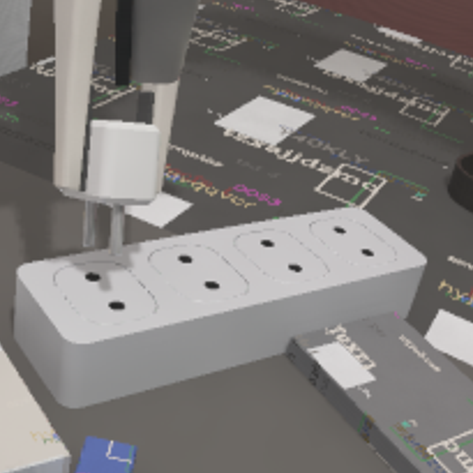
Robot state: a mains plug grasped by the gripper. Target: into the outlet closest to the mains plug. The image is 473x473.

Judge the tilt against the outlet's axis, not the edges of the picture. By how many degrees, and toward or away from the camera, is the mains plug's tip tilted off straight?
24 degrees, toward the camera.
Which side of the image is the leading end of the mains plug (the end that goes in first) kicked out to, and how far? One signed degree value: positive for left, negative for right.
-3°
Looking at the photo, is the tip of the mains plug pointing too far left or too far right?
It's pointing too far right.
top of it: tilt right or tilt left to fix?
right
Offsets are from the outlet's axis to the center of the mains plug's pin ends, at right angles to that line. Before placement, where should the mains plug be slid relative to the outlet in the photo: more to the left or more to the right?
It should be slid more to the right.
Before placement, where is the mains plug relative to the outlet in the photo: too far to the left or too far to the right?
It's too far to the left.
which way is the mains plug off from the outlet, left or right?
left
